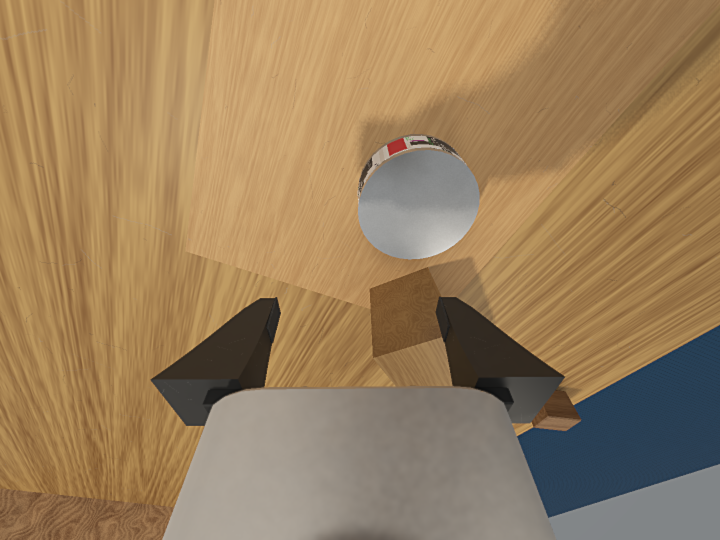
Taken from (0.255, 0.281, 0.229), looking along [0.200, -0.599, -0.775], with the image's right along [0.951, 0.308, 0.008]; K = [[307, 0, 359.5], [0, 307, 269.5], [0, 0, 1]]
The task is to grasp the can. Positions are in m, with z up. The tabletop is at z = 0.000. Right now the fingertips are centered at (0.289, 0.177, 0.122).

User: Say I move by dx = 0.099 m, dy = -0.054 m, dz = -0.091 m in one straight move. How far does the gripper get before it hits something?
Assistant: About 0.136 m
